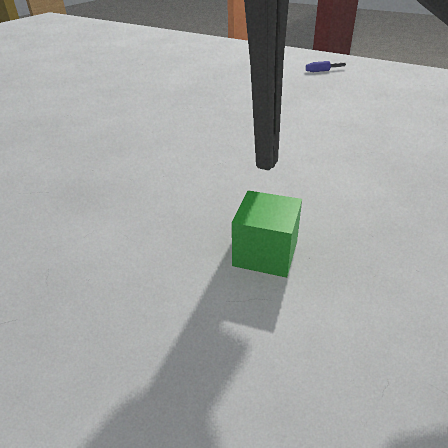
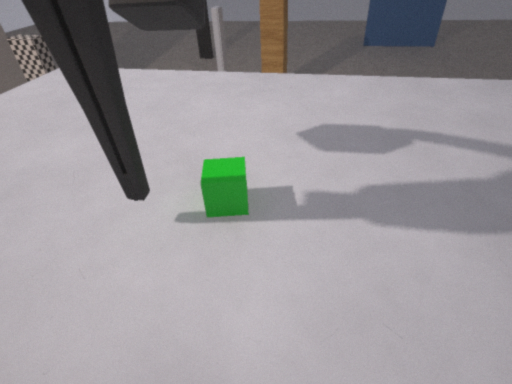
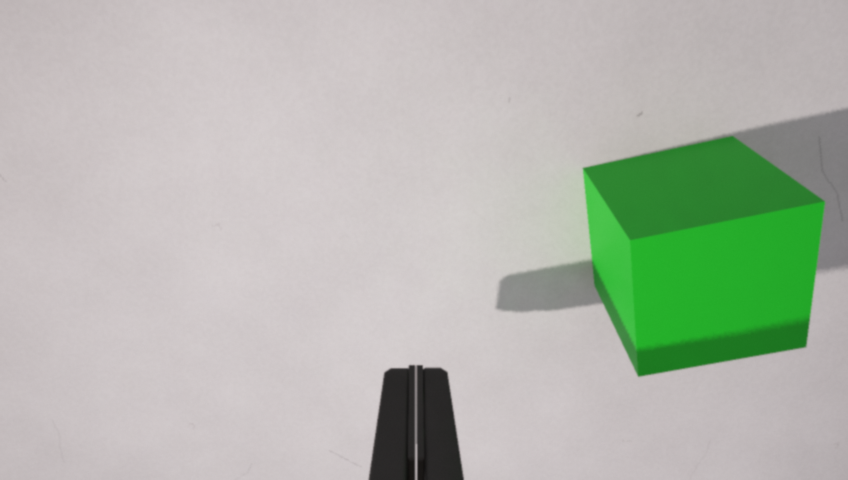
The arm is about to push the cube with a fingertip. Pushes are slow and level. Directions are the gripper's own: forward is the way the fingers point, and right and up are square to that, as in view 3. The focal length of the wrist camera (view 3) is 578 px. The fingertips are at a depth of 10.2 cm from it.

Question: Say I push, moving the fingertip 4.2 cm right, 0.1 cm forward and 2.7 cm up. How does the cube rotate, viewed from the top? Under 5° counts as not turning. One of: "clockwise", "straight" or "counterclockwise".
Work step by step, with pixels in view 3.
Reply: The push goes from (415, 381) to (686, 249).
In view 3, it goes mostly right.
The center of mass is at (687, 251). Projected to the push's height, it's at (703, 272).
The push's line passes above the center of mass.
Pushing right, above the center of mass, turns it clockwise.
Answer: clockwise

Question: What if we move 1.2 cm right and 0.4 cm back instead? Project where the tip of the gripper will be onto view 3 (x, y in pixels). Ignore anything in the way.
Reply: (485, 398)

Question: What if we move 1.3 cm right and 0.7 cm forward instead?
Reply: (484, 353)
